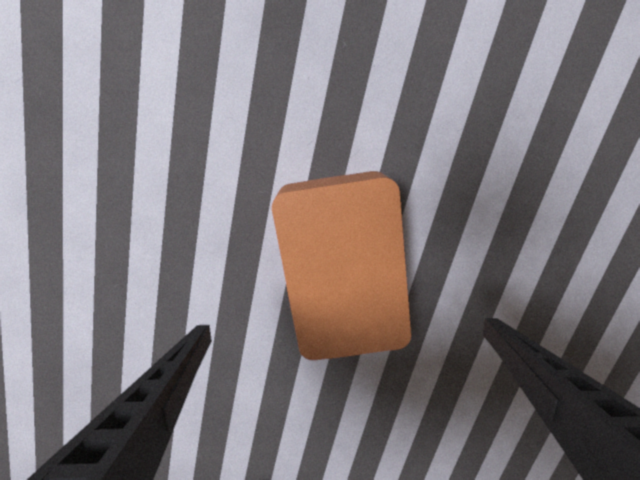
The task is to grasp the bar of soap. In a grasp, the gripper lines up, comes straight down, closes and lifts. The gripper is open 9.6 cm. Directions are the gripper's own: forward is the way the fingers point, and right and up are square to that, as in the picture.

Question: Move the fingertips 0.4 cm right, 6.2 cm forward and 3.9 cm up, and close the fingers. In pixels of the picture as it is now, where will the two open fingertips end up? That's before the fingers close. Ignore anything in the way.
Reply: (247, 191) and (444, 187)

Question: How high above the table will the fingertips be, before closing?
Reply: 0.8 cm

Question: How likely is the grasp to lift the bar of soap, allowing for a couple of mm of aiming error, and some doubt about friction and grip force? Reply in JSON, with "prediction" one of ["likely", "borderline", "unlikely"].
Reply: {"prediction": "borderline"}

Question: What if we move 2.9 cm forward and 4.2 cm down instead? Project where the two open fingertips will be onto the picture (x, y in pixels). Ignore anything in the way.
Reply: (238, 376) and (443, 371)

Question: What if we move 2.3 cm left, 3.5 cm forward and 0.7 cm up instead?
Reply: (178, 275) and (396, 270)

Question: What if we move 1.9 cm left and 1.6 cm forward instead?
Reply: (174, 311) and (417, 305)

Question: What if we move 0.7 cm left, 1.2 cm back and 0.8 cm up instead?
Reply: (175, 331) and (483, 324)
